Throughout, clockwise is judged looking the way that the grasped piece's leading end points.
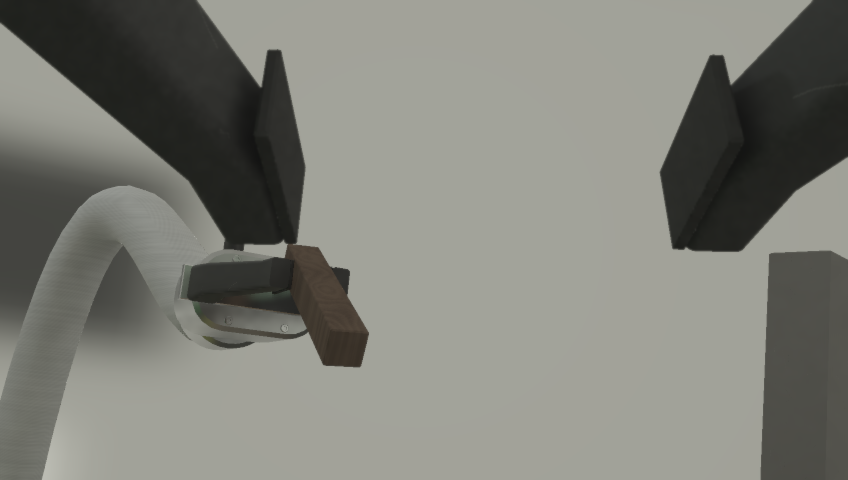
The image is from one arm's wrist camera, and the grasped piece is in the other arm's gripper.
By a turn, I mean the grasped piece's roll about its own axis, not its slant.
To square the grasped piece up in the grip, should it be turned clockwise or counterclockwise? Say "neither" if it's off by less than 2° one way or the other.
counterclockwise
